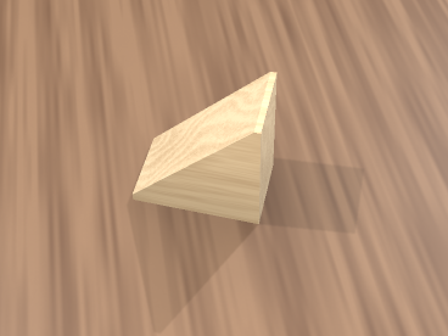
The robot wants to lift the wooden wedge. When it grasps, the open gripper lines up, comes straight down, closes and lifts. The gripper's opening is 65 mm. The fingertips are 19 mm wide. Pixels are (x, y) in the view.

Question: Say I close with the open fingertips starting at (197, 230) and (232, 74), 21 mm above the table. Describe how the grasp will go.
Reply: It's held firmly, and lifts cleanly.
